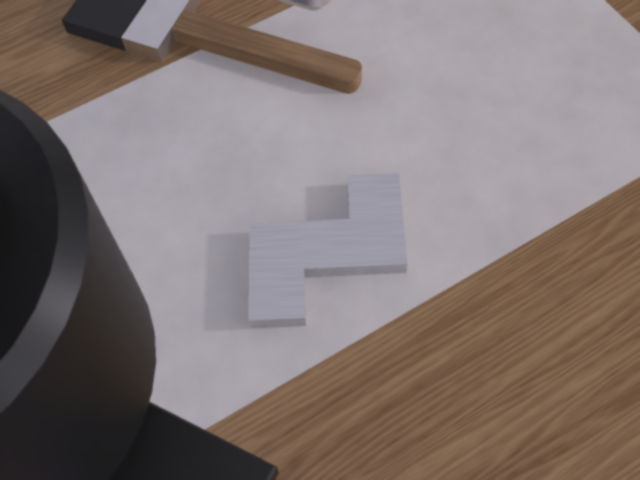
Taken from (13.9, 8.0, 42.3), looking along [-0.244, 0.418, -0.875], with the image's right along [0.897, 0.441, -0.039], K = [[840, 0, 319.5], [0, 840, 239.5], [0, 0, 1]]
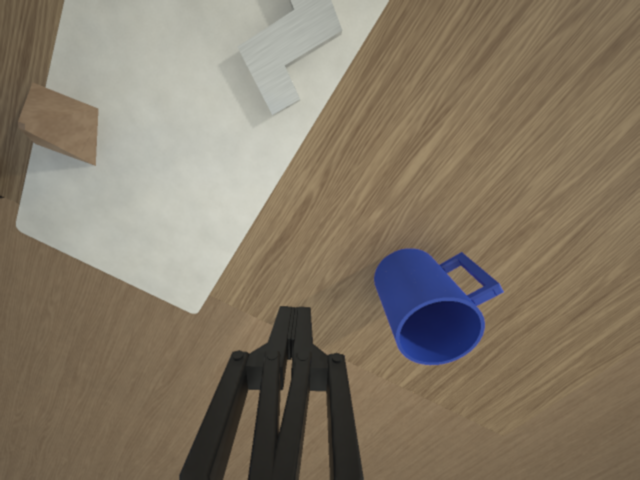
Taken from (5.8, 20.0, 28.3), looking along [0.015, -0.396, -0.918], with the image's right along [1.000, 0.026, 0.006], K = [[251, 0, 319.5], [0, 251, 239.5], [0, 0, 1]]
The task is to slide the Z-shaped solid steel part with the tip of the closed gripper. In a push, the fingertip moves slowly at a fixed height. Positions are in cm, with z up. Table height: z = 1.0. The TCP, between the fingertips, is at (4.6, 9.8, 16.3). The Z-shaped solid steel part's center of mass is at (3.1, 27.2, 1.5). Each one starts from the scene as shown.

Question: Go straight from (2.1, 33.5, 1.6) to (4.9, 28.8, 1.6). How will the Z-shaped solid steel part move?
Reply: It slides, and turns clockwise by about 30° (seen from above).

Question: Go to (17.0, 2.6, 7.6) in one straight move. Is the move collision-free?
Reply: No

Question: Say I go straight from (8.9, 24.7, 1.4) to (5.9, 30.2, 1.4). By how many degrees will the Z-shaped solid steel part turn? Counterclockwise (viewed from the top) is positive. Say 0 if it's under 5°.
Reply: 34

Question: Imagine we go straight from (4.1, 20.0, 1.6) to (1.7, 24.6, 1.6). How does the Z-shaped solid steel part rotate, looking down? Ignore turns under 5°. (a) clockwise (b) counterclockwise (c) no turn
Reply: a

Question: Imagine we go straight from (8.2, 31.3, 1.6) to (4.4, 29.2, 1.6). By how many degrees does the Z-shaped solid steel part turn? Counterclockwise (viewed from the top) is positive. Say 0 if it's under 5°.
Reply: 10

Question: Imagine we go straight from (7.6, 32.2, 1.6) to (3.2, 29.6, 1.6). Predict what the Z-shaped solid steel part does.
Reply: It slides, and turns counterclockwise by about 20° (seen from above).

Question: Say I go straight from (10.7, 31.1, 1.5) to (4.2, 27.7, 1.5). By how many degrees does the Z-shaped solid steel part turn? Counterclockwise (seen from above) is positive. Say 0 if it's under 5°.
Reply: 0

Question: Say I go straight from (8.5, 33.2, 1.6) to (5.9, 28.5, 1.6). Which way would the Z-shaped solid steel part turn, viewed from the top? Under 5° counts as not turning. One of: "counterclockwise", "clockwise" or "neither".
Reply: clockwise

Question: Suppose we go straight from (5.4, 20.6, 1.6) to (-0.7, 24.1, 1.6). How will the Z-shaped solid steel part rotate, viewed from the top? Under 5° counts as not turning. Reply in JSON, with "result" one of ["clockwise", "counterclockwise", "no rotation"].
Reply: {"result": "clockwise"}

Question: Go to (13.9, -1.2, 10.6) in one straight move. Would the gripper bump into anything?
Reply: No.

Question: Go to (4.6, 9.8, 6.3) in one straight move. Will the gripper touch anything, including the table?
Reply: No.

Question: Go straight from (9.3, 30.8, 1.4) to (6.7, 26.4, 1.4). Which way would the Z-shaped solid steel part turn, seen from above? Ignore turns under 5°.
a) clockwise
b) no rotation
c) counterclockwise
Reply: a
